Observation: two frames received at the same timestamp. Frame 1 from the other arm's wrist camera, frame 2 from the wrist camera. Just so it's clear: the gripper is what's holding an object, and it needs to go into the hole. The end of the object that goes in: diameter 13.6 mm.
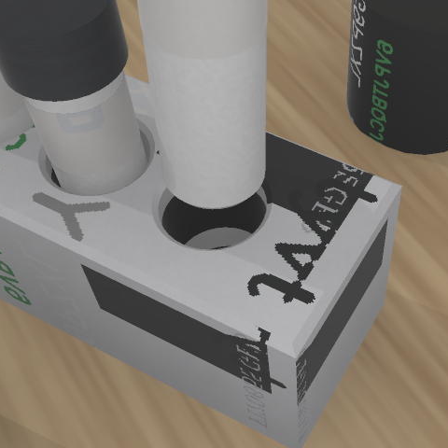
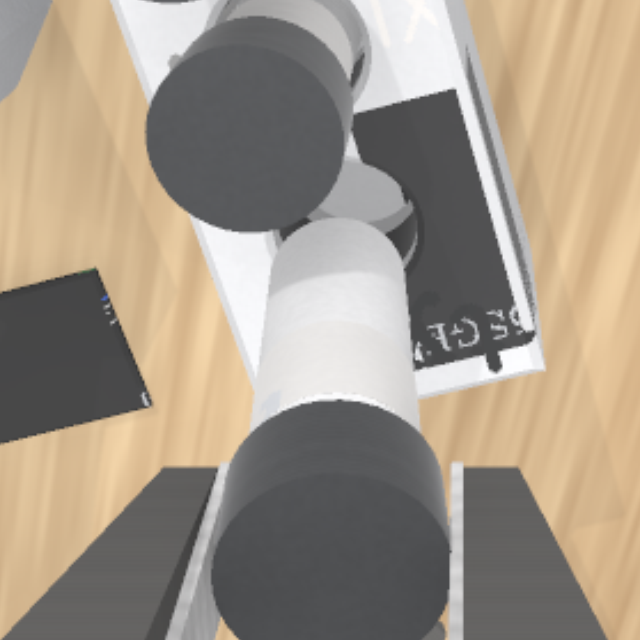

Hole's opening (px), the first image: (212, 202)
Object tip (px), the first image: (214, 175)
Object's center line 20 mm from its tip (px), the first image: (206, 49)
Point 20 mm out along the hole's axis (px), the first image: (194, 97)
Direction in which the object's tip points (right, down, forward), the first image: [-0.07, 0.60, 0.80]
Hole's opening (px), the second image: (344, 232)
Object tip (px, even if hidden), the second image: (337, 275)
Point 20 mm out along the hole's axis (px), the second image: (326, 316)
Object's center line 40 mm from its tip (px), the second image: (334, 502)
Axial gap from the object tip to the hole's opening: 7.2 mm
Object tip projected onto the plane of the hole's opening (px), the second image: (343, 247)
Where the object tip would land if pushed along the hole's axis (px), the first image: (219, 209)

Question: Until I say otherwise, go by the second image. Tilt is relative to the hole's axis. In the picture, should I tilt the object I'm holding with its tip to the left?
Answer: No

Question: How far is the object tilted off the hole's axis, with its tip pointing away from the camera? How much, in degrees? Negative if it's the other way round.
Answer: 1.2

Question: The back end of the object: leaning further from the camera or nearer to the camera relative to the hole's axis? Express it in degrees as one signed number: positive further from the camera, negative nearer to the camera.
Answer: -1.2

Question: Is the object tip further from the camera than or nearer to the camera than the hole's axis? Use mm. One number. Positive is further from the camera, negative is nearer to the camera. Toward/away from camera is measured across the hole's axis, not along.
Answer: 1.7

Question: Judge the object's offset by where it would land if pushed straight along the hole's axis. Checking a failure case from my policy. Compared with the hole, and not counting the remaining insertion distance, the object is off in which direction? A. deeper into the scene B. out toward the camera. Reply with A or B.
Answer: A

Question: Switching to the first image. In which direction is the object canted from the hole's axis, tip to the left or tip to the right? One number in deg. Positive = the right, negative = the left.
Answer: -3.8

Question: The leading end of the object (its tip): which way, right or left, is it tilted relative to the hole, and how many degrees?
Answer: Left, 3.8°
